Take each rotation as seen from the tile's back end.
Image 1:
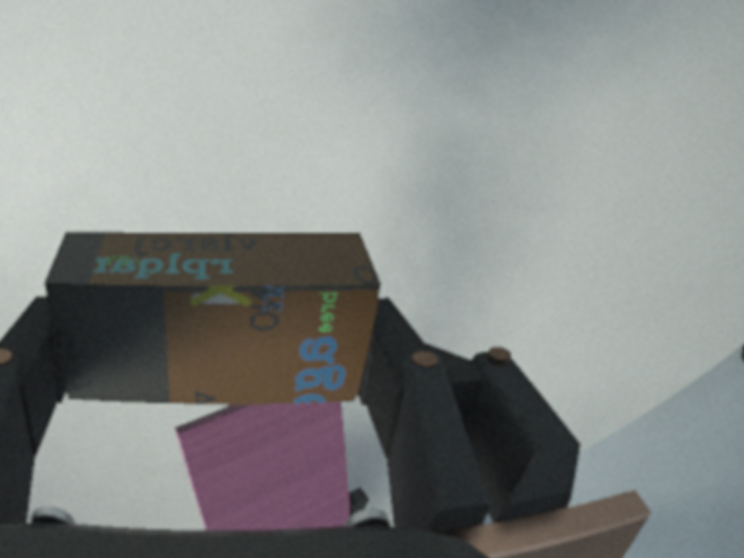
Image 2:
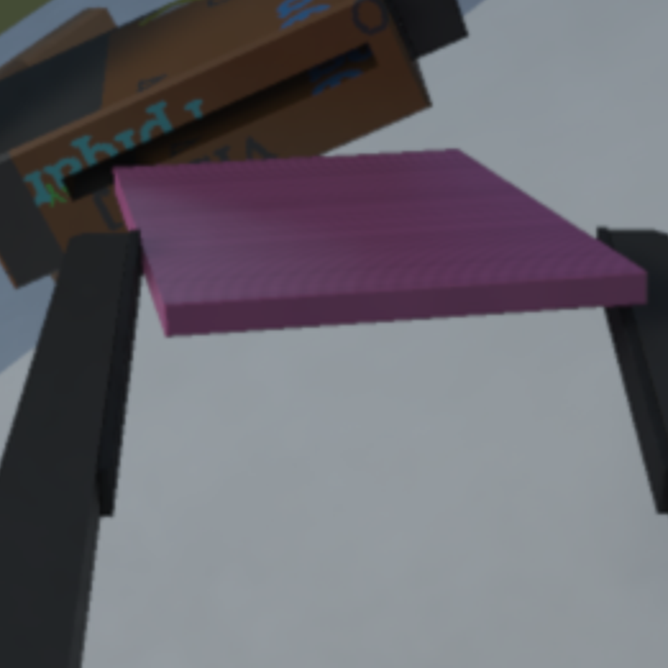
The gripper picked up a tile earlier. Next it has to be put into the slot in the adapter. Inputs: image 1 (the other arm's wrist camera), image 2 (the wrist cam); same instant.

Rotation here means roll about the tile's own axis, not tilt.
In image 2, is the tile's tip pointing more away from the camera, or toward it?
away
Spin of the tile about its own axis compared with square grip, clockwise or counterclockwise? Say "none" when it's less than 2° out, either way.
none
